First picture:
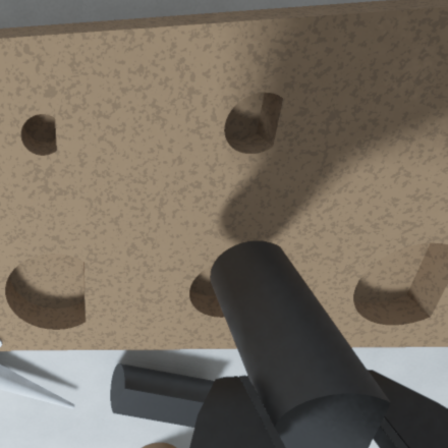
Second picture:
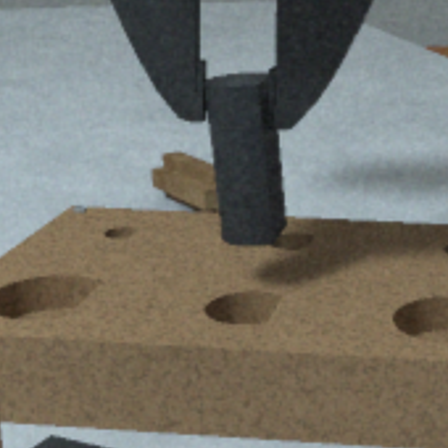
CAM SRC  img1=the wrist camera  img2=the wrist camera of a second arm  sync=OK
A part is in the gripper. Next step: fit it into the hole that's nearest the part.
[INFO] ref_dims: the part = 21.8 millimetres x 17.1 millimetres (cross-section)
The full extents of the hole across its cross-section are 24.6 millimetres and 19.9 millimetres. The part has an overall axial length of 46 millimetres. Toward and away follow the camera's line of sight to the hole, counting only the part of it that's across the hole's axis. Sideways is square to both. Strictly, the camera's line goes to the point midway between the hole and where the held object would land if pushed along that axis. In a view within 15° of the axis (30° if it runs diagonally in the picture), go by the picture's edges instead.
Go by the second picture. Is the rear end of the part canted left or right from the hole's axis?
left
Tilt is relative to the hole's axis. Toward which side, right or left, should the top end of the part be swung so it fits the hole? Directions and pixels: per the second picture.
right
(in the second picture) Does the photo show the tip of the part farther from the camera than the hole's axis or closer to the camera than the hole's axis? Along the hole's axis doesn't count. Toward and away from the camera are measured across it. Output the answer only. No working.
farther
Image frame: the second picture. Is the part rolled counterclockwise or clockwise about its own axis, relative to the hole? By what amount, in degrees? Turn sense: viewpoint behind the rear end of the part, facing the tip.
1° counterclockwise
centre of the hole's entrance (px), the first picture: (226, 290)
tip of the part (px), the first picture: (250, 272)
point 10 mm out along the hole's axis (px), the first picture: (238, 312)
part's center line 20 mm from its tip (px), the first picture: (279, 326)
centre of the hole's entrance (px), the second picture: (249, 307)
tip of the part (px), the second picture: (259, 234)
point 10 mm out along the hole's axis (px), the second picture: (247, 274)
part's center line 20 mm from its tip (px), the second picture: (252, 168)
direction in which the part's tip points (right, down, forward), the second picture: [0.04, 0.93, 0.36]
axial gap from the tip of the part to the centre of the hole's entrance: 14.9 mm
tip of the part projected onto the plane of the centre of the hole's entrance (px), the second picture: (261, 282)
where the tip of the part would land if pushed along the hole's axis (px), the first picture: (231, 242)
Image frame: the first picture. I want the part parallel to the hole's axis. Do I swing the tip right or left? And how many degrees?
3° left
